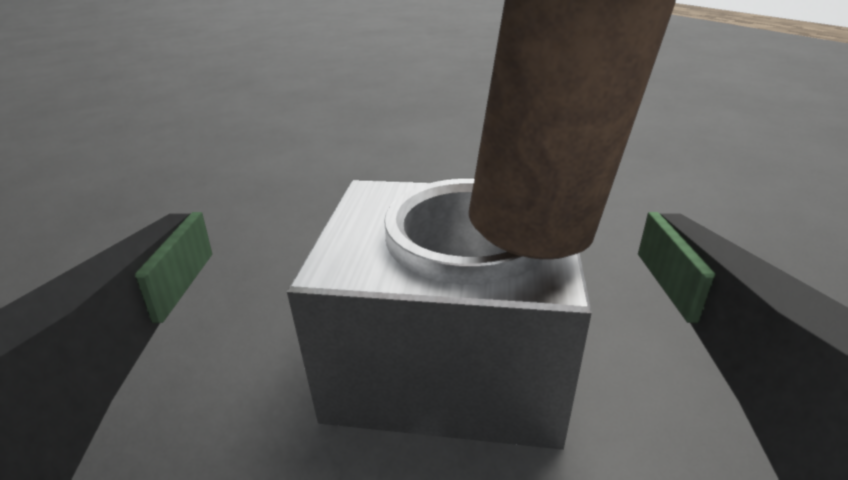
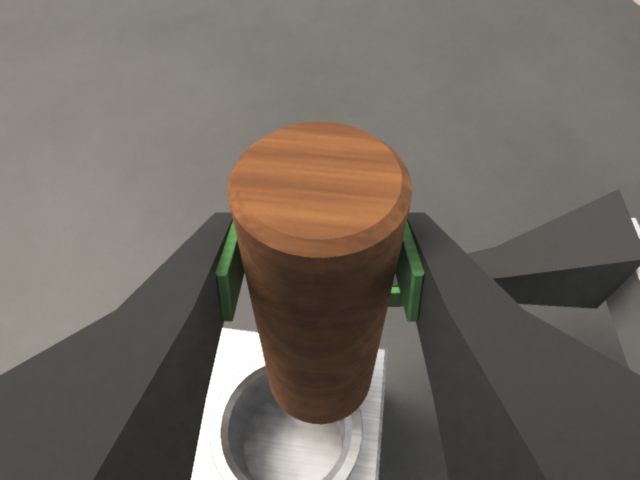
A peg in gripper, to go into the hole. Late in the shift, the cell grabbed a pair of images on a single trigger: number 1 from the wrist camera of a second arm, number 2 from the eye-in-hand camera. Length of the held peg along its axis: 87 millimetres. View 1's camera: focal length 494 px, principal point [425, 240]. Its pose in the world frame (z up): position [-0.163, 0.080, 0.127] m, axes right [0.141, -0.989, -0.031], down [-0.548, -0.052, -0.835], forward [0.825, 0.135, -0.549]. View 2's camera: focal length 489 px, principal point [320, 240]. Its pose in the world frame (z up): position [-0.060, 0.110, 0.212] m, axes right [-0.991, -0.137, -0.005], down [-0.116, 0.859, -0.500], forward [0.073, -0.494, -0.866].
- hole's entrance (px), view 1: [467, 215]
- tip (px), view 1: [528, 227]
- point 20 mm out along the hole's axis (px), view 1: [468, 146]
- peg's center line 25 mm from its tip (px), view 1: [552, 134]
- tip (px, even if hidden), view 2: [320, 374]
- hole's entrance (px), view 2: [286, 426]
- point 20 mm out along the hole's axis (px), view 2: [281, 413]
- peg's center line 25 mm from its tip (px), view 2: [320, 338]
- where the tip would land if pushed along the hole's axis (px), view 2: [320, 375]
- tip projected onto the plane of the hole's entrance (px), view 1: [528, 233]
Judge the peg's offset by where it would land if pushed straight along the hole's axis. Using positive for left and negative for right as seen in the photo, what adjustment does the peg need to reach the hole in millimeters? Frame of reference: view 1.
+16.2 mm
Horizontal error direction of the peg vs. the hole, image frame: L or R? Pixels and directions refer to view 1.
R
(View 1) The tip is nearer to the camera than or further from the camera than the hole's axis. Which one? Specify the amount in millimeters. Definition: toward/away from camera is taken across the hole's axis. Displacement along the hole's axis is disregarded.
nearer, 7.8 mm
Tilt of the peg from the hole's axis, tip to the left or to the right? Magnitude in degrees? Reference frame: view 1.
left, 7 deg
